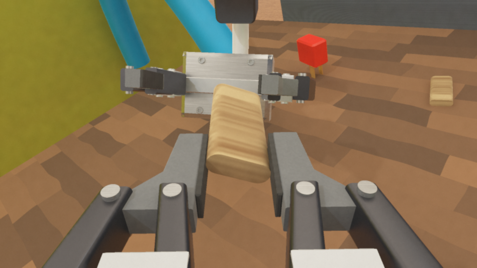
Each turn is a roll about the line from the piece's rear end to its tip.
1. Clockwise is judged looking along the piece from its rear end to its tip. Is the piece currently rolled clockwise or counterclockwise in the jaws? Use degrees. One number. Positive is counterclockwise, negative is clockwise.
-19.5
